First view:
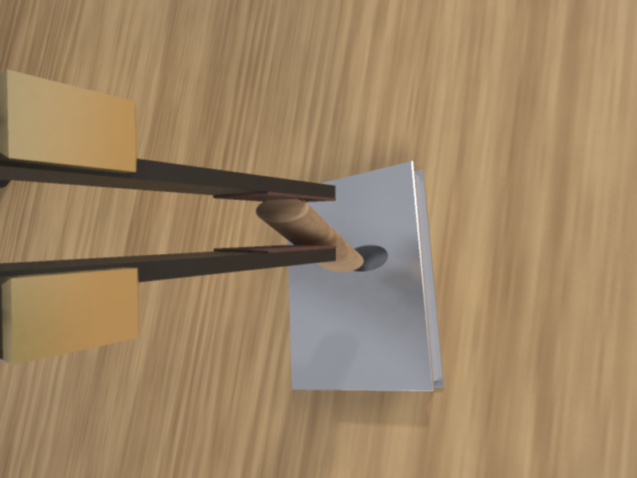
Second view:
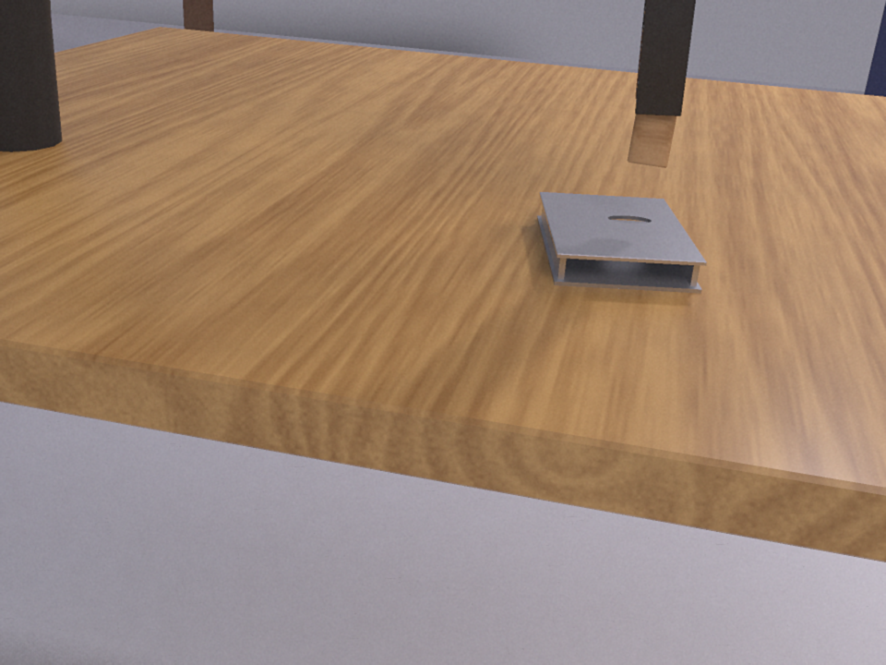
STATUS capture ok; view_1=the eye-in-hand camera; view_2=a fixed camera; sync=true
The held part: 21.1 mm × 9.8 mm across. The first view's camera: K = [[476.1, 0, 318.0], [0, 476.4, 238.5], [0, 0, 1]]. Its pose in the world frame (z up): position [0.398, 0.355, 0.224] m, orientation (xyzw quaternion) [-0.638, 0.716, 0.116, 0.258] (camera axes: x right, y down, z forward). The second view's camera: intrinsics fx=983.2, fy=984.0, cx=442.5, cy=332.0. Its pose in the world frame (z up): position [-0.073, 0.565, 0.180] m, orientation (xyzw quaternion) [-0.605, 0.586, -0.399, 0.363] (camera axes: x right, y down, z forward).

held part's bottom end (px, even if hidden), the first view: (341, 261)
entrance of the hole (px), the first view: (365, 258)
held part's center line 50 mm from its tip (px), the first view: (281, 209)
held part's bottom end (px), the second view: (646, 165)
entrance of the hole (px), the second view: (629, 219)
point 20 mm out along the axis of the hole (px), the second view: (634, 183)
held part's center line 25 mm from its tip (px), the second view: (655, 117)
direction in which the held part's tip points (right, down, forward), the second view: [-0.14, 0.97, 0.21]
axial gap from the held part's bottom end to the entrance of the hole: 32.1 mm
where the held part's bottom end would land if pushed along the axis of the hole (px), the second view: (638, 223)
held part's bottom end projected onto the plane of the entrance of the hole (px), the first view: (373, 269)
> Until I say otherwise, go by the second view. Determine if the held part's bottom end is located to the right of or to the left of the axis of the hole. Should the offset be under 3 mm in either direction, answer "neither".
right
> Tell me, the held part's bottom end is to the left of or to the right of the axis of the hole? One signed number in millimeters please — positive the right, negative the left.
5.0
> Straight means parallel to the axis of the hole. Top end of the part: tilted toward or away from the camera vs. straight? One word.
away
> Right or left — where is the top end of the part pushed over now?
It is pushed over to the right.
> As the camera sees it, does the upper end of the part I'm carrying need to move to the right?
No
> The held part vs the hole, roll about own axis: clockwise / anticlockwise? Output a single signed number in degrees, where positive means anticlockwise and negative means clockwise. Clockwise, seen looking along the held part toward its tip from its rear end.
-9
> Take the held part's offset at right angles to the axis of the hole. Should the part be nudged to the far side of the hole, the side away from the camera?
Yes
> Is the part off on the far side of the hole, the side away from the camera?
No
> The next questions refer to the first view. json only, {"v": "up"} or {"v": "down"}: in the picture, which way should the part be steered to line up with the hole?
{"v": "up"}
